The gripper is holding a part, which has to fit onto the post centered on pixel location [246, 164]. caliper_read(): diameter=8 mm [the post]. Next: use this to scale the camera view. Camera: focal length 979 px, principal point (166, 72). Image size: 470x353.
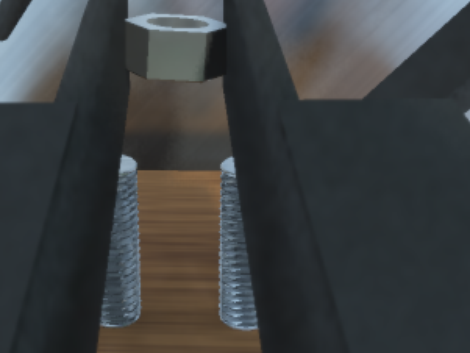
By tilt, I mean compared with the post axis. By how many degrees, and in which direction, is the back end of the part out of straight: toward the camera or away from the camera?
6°, away from the camera
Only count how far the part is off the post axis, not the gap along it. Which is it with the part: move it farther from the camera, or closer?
Move it farther from the camera, 5 mm.
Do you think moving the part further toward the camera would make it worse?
Yes
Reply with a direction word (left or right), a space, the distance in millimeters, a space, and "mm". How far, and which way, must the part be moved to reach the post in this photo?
right 10 mm
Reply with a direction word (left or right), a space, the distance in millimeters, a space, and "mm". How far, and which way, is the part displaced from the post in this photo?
left 10 mm
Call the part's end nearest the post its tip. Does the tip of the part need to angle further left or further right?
Further right
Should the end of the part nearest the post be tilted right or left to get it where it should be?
right
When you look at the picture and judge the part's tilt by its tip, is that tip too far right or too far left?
The tip is too far left.
